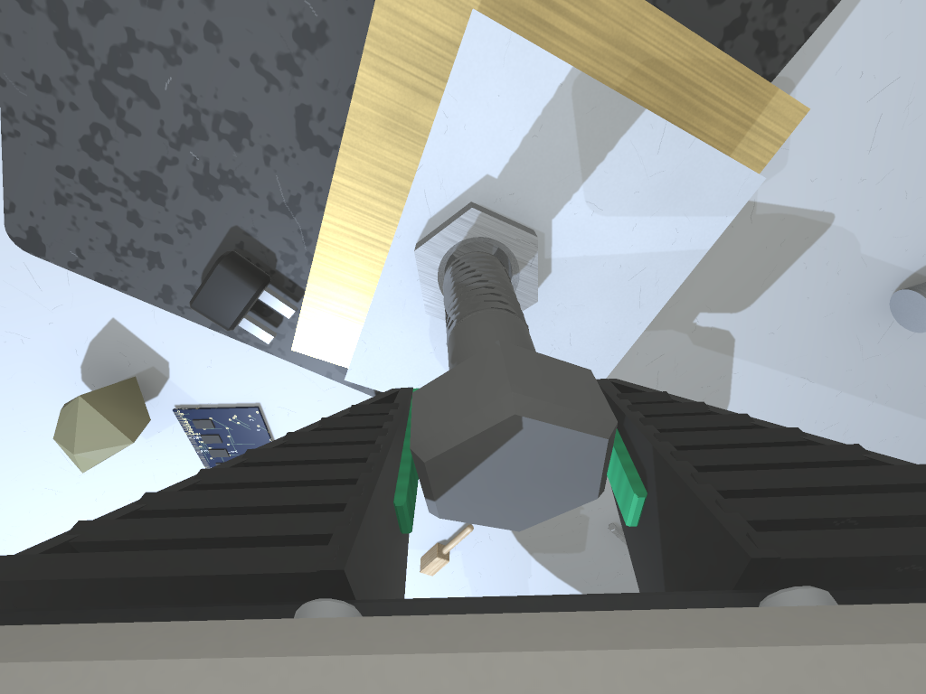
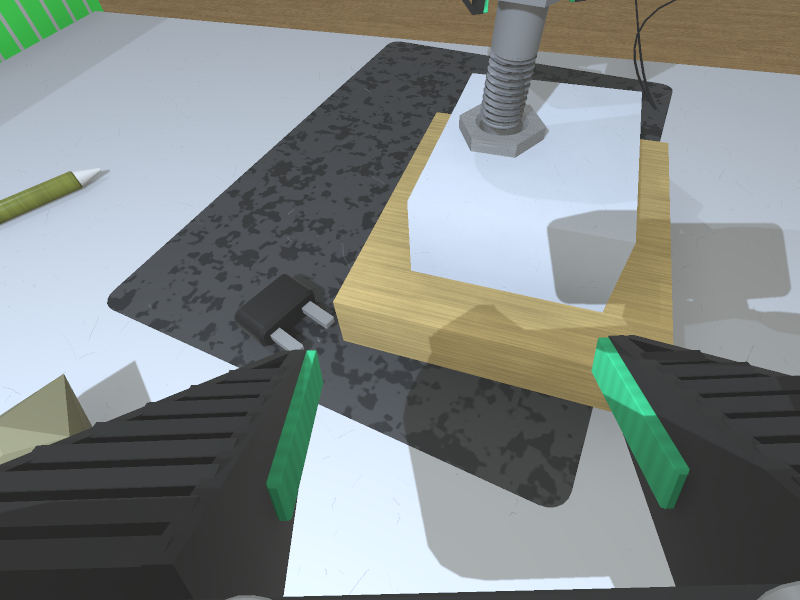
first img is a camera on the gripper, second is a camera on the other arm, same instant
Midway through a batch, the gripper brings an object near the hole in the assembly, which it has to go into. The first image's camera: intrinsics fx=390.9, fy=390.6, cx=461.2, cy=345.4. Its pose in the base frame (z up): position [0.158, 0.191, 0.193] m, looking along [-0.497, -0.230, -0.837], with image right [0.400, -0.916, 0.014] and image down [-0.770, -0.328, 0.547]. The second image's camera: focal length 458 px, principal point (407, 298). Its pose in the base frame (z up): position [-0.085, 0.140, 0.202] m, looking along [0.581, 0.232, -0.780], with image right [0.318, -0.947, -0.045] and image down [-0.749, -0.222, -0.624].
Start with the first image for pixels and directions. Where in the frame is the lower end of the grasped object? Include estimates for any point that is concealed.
(475, 281)
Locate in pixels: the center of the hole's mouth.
(478, 277)
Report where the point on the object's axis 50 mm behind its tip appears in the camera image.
(500, 399)
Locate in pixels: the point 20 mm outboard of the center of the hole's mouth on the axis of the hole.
(482, 308)
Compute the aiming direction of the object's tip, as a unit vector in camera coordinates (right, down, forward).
[-0.07, -0.60, 0.80]
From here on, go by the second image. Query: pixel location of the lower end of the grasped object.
(500, 117)
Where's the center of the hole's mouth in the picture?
(501, 120)
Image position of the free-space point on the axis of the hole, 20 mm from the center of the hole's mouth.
(507, 78)
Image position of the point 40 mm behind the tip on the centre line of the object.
(518, 27)
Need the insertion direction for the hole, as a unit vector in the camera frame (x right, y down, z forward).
[0.04, 0.62, 0.78]
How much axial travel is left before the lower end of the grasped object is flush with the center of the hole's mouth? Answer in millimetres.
1.9 mm
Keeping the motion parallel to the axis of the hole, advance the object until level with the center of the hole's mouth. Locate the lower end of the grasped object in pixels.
(500, 121)
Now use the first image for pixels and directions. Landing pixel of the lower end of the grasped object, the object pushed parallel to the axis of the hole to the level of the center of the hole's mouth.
(475, 278)
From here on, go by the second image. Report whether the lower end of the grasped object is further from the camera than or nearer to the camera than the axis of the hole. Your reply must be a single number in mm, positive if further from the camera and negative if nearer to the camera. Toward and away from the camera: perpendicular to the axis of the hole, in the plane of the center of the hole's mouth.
-0.6
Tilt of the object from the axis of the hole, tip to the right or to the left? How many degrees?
Left, 4°
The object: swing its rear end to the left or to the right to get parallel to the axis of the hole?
Left
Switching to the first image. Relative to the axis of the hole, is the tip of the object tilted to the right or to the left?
Left
